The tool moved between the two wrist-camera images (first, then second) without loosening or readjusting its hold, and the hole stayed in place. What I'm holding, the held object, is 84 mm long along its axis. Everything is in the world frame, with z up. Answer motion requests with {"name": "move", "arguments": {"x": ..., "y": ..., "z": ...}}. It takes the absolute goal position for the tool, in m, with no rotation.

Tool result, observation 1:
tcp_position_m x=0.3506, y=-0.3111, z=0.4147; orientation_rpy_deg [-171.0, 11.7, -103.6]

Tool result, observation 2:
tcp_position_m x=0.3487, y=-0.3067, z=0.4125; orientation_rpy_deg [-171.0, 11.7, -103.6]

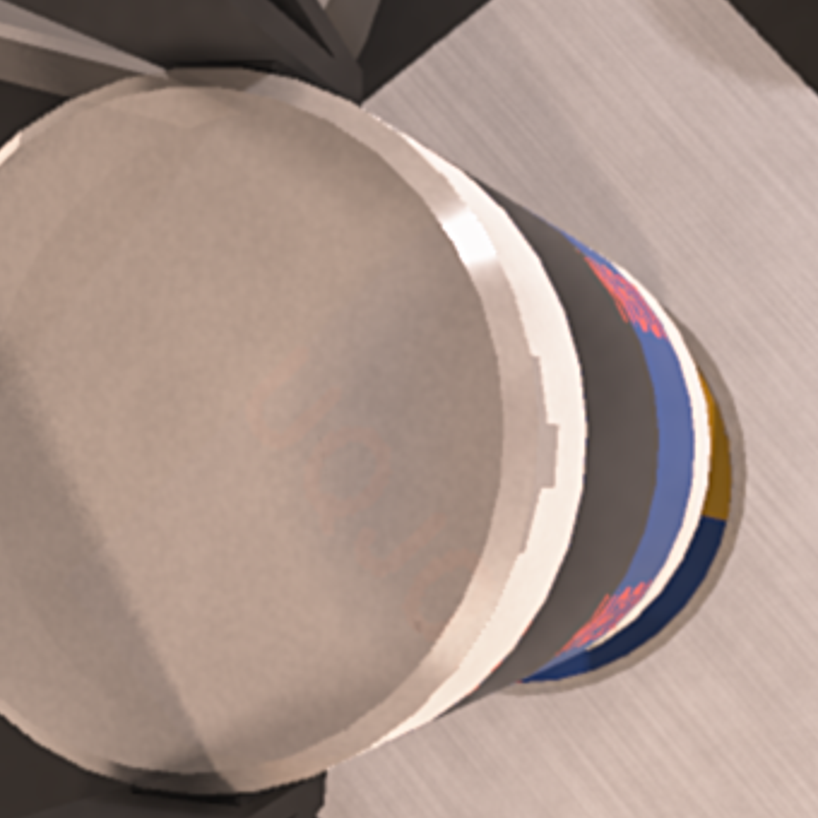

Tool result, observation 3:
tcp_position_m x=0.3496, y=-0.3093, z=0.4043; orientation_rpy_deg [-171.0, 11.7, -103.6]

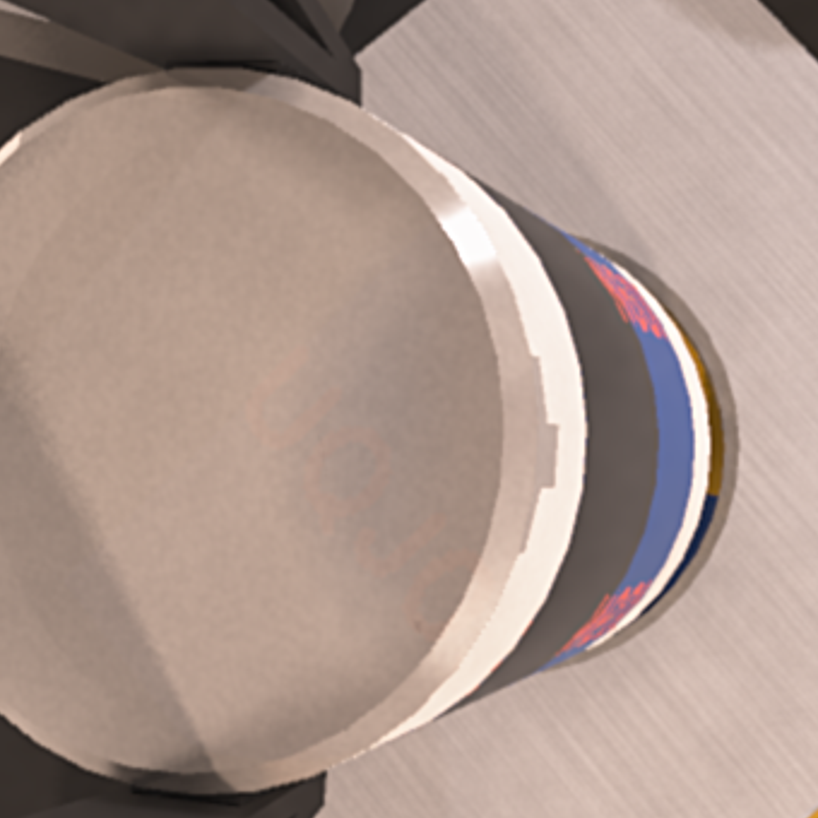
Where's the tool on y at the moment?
-0.3093 m

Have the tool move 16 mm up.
{"name": "move", "arguments": {"x": 0.3496, "y": -0.3093, "z": 0.4203}}
